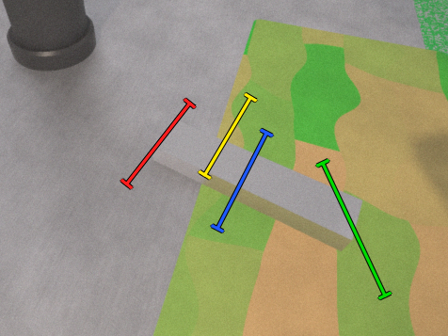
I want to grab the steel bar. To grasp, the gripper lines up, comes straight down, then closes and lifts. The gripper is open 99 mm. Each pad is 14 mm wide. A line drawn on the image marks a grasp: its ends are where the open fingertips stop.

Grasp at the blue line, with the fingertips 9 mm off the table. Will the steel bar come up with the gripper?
Yes.
